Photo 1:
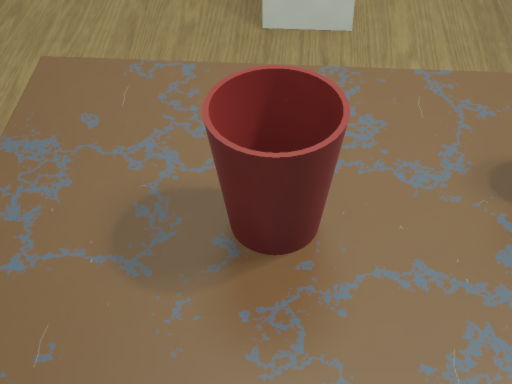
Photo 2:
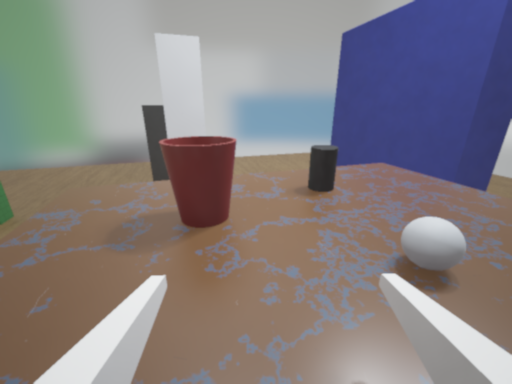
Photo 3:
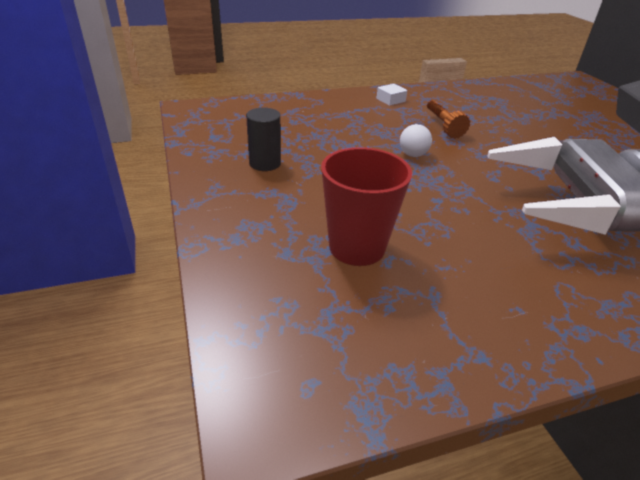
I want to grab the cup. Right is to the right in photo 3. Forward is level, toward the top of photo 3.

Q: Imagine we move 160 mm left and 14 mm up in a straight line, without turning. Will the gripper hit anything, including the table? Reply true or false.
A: true
